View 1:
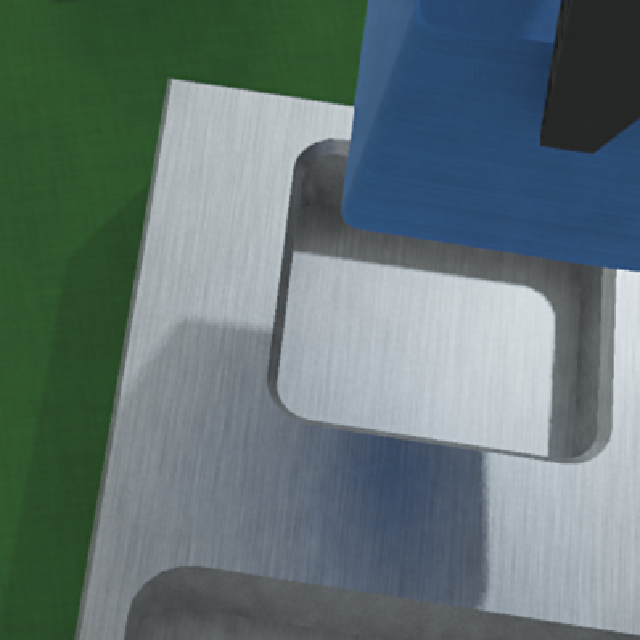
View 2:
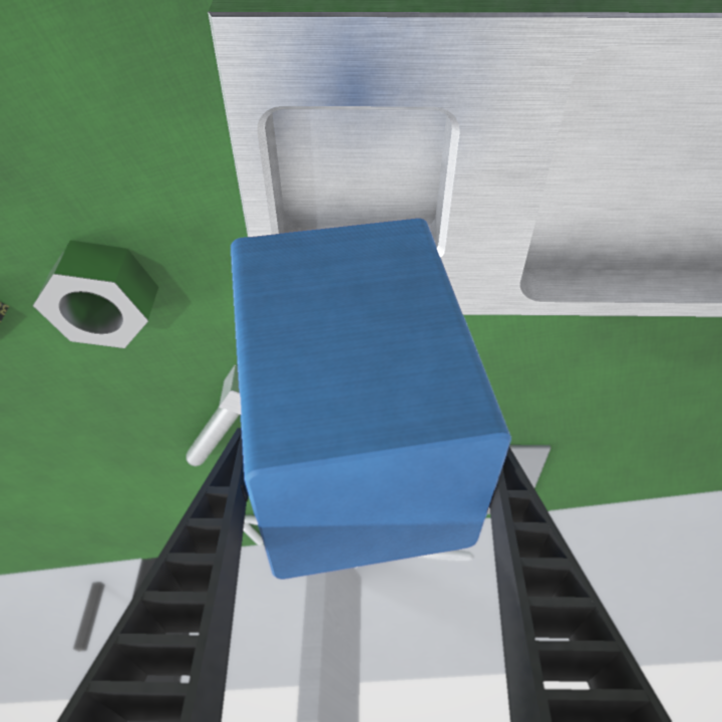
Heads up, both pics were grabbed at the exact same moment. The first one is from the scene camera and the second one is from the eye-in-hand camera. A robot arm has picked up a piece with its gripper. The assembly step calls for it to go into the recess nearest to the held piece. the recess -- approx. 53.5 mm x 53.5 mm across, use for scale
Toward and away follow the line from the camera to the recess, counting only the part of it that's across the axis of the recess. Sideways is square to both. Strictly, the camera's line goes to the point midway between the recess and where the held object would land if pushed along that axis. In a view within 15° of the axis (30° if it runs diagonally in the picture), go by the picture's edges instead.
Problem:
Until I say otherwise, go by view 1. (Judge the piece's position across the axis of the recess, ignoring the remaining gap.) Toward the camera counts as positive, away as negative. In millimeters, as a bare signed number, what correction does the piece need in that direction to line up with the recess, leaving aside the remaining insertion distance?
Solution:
5.5

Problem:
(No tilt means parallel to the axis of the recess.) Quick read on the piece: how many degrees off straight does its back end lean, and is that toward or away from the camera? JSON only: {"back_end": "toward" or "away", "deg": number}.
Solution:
{"back_end": "toward", "deg": 10}

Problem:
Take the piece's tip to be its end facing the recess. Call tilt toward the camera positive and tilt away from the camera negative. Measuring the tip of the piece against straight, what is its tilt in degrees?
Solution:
-10°
